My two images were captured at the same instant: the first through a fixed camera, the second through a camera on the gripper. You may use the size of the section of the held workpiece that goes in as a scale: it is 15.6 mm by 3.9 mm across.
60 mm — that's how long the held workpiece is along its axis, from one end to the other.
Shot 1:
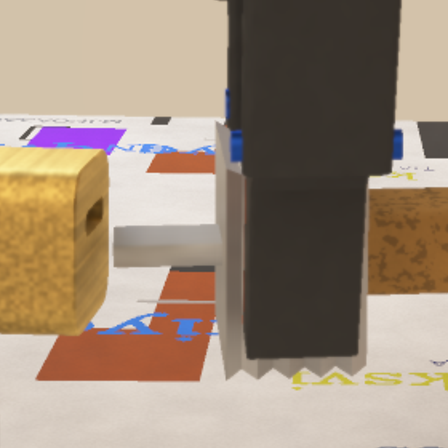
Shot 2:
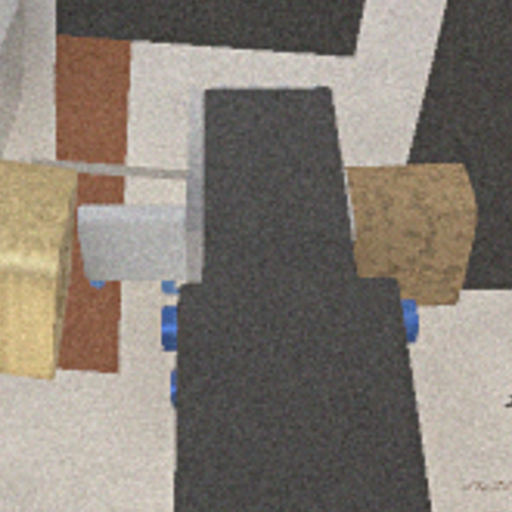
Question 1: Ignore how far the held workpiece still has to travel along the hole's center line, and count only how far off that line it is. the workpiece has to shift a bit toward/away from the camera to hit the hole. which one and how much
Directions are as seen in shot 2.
toward, 1 mm
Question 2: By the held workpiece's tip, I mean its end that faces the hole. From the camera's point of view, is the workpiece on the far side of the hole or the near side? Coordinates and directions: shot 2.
The far side
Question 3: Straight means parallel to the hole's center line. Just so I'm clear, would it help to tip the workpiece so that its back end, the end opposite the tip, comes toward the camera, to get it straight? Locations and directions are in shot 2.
No
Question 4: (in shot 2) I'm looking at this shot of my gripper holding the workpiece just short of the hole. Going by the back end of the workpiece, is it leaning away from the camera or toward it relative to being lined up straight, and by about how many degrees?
Toward the camera, 7°
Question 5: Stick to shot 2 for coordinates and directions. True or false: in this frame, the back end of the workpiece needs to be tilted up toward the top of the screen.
False
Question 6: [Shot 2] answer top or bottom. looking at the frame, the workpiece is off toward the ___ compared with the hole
top
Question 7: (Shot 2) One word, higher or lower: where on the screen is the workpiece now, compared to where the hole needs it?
higher
